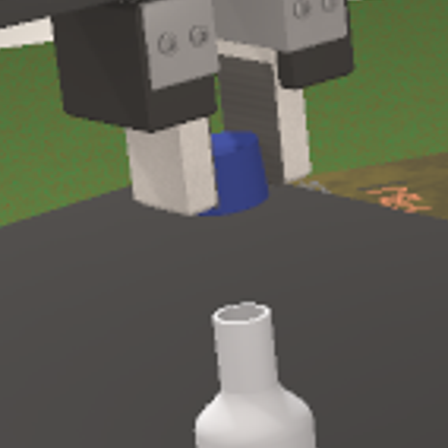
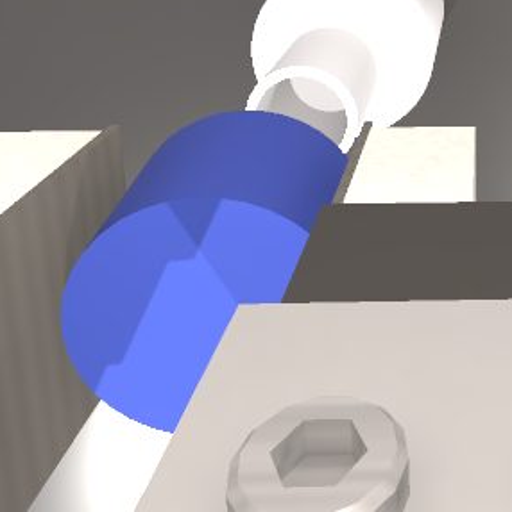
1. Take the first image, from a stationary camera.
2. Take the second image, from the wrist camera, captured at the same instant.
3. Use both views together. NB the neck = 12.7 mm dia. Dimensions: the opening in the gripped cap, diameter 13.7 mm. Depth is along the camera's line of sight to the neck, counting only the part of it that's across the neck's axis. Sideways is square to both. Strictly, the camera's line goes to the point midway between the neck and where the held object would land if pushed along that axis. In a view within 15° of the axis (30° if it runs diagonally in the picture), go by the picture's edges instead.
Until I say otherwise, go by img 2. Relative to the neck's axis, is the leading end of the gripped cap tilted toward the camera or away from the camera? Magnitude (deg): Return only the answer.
Toward, 0.3°
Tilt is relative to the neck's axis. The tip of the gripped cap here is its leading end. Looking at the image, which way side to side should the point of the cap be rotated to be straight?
Right
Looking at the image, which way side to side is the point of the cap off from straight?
Left
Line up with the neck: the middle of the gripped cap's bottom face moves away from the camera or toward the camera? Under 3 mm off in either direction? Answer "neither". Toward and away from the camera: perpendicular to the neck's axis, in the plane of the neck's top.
Away
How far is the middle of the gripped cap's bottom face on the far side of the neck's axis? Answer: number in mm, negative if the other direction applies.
-4
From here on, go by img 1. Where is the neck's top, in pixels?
[241, 313]
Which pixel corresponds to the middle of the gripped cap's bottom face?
[228, 202]
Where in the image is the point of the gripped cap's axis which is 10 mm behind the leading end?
[219, 157]
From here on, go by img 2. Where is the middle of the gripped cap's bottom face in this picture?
[253, 211]
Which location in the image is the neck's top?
[301, 120]
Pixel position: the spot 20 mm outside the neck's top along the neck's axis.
[248, 206]
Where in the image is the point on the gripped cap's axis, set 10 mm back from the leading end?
[221, 292]
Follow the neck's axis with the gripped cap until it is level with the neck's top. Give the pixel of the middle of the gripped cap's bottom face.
[322, 93]
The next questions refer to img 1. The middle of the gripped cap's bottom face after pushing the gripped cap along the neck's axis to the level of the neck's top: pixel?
[242, 319]
